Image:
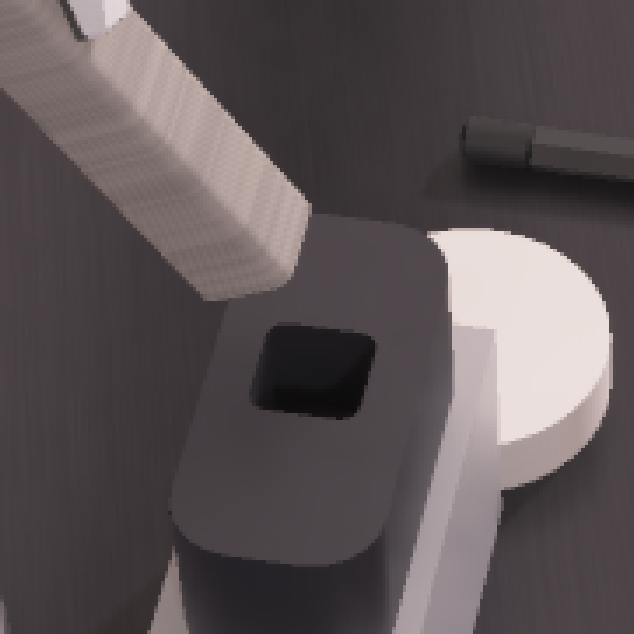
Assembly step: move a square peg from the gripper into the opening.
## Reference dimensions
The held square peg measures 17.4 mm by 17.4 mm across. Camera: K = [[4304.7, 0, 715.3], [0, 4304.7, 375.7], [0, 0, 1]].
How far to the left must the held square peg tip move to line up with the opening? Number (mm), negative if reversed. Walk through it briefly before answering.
Lower end at [256, 250], opening at [312, 371]
Gap along the axis ≈ 19.2 mm
Pushed straight in, it lands at [264, 329]
Its miss has a component of 44.6 px to the left
Scale that way ≈ 6.35 px/mm
Offset = 44.6 / 6.35 = 7.0 mm
So: -7.0
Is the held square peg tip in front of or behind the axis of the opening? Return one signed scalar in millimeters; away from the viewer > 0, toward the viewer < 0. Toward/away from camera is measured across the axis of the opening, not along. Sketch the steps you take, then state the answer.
Lower end at [256, 250], opening at [312, 371]
Gap along the axis ≈ 19.2 mm
Pushed straight in, it lands at [264, 329]
Its miss has a component of 45.5 px away from the viewer
Scale that way ≈ 4.86 px/mm
Offset = 45.5 / 4.86 = 9.4 mm
So: 9.4
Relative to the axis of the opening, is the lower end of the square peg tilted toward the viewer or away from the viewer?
toward
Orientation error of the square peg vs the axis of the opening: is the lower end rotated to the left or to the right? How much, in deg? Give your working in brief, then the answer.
Lower end at [256, 250]
50 mm back along its center line: [71, 51]
If it were straight, that would be at [234, 26]
The difference has a component of 166.0 px to the left
At about 6.86 px/mm, that's 166.0 / 6.86 = 24.2 mm
Its upper end leans asin(24.2 / 50) = 29° that way, so its lower end points to the right
So: 29° right
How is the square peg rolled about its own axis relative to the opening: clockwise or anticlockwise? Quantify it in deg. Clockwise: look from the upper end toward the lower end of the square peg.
2° clockwise
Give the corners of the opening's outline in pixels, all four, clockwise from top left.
[269, 320], [380, 335], [356, 422], [244, 407]
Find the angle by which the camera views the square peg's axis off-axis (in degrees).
53
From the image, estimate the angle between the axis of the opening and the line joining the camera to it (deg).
39
